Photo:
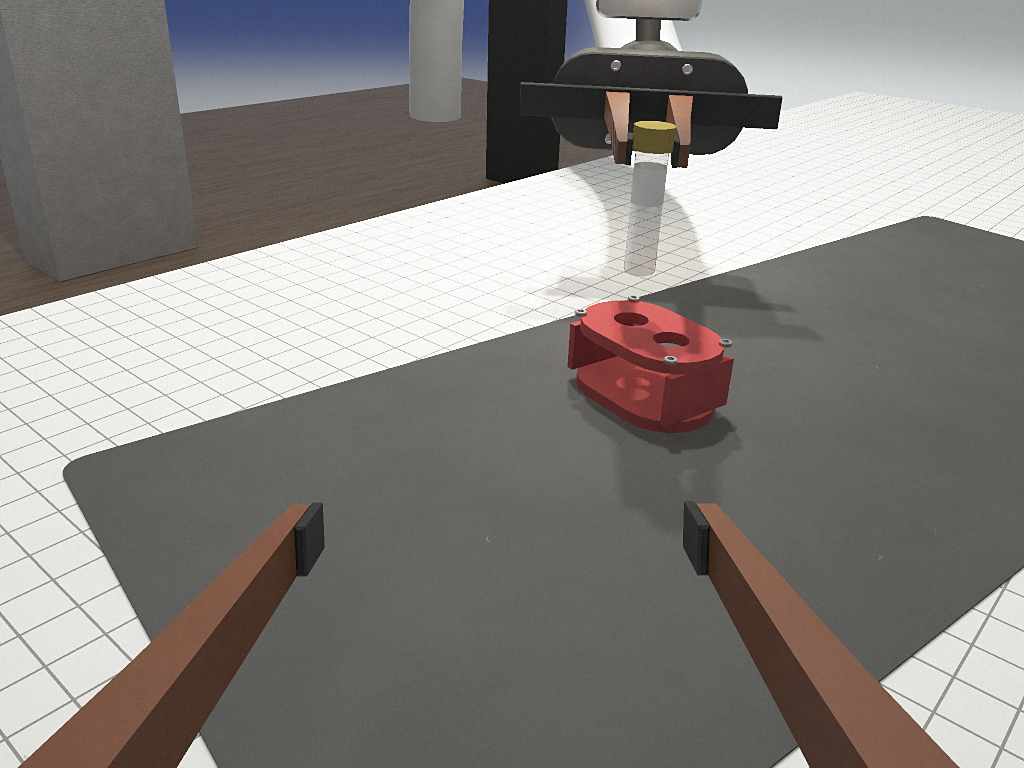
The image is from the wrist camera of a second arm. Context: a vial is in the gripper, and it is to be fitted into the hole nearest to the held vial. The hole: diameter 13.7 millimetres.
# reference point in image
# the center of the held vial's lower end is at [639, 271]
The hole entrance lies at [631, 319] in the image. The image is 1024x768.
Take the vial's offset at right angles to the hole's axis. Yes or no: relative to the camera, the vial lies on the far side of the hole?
Yes

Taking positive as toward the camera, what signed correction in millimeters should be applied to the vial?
+2 mm

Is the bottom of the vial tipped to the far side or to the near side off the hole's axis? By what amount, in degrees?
0°

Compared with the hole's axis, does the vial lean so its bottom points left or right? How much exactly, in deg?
0°

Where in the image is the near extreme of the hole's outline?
[630, 325]

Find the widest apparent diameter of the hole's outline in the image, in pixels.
35

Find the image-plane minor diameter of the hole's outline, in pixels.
13

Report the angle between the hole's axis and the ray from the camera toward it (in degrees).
67

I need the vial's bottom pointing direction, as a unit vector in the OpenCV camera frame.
[-0.04, 0.89, 0.46]

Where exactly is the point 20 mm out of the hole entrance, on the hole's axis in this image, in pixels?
[636, 270]

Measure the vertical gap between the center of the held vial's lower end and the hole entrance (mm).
19

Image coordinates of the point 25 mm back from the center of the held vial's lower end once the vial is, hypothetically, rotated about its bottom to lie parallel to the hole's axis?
[645, 207]
